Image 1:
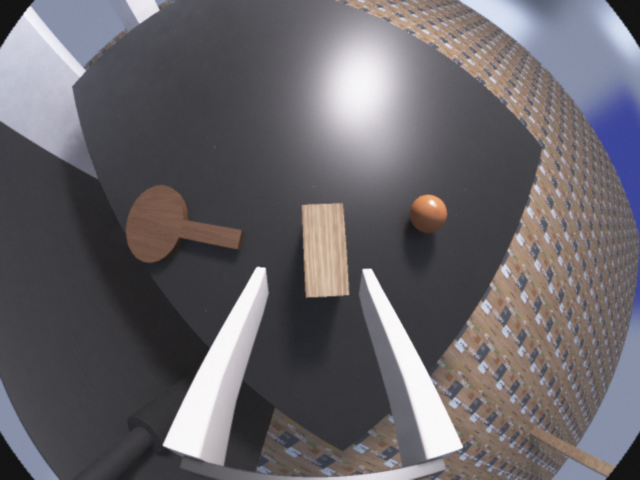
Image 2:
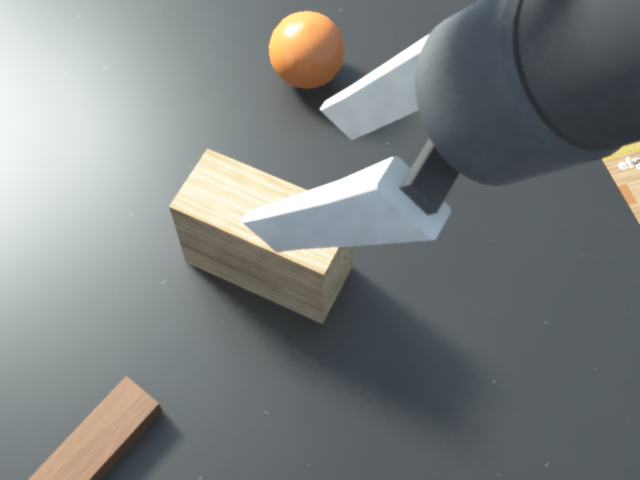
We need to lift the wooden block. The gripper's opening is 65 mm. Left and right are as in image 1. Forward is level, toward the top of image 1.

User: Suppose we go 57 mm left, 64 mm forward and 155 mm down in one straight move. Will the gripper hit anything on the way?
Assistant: Yes.
